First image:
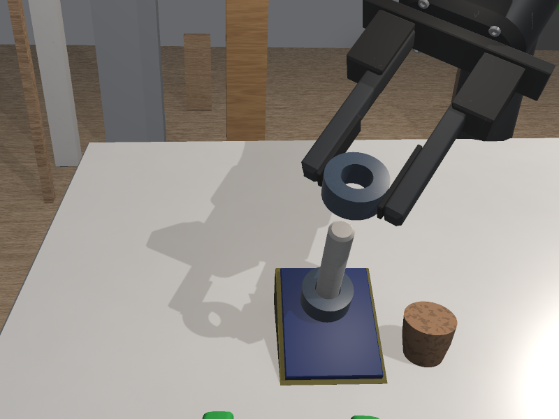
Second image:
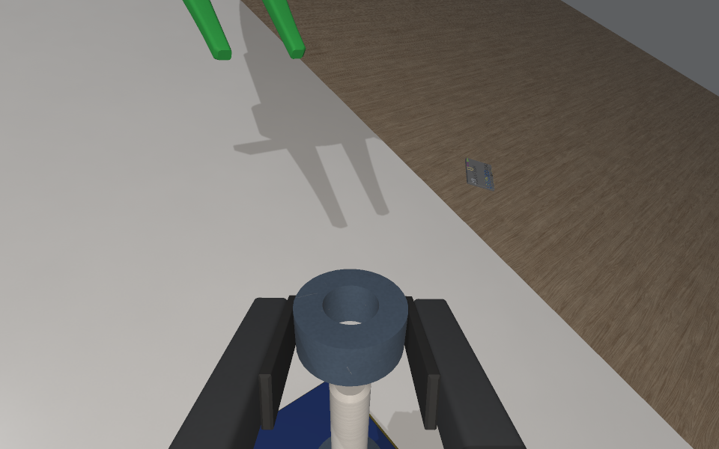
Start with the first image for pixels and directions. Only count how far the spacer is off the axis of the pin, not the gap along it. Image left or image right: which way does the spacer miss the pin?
Image right
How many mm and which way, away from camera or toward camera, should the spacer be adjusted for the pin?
2.9 mm toward the camera.
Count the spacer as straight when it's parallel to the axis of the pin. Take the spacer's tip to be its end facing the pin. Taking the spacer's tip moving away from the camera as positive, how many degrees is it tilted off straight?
2°
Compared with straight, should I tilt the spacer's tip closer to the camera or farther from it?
Closer to the camera.
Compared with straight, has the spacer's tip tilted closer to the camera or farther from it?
Farther from the camera.
